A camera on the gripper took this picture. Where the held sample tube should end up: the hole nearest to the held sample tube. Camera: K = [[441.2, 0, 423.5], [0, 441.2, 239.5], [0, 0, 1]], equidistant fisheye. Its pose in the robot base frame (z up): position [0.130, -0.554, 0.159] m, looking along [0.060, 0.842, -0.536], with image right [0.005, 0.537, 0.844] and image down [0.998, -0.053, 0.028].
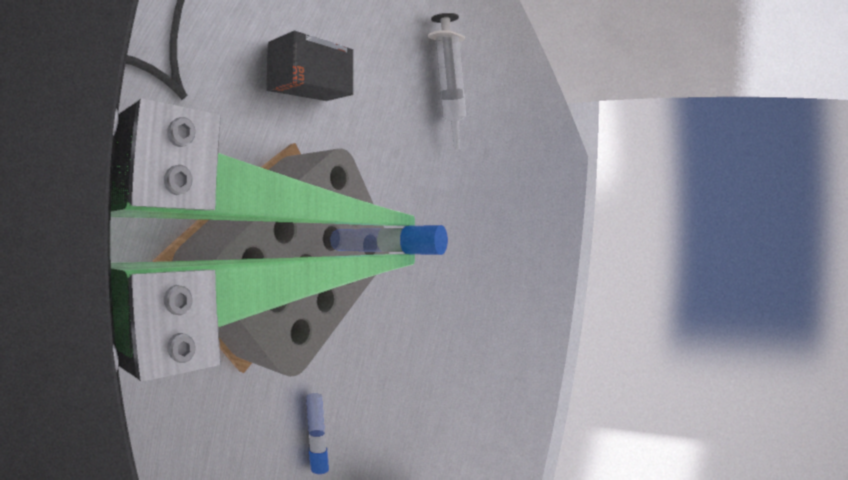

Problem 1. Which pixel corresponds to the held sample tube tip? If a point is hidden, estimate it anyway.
(336, 239)

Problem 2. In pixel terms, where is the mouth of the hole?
(332, 238)

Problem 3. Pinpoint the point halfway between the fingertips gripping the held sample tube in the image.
(408, 239)

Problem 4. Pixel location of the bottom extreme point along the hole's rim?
(332, 251)

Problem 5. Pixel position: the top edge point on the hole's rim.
(333, 226)

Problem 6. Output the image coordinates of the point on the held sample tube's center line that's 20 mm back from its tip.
(380, 240)

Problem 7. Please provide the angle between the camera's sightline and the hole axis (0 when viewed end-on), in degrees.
46°

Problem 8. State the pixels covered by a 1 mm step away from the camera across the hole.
1.7

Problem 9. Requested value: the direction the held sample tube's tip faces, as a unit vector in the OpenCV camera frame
[-0.88, 0.00, 0.48]

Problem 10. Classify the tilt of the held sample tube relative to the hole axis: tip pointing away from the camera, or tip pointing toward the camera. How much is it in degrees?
toward, 4°

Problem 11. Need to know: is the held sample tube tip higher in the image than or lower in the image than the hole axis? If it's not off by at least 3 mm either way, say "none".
none

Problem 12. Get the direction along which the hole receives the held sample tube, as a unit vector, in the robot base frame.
[0.00, 0.00, -1.00]

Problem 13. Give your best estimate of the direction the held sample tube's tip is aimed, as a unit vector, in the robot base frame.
[0.02, -0.07, -1.00]

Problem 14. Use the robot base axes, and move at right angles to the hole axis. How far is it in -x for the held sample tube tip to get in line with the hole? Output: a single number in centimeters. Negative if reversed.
0.0

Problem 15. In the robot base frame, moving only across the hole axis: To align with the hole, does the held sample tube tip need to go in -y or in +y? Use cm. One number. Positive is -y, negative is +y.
-0.5

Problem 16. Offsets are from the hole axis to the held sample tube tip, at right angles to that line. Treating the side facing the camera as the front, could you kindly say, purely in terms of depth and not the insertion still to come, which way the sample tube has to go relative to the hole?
Toward the back

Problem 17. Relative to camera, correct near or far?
Far

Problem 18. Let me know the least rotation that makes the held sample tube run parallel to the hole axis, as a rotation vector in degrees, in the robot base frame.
[4, 1, 0]

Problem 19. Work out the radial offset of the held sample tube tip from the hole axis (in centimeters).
0.5 cm
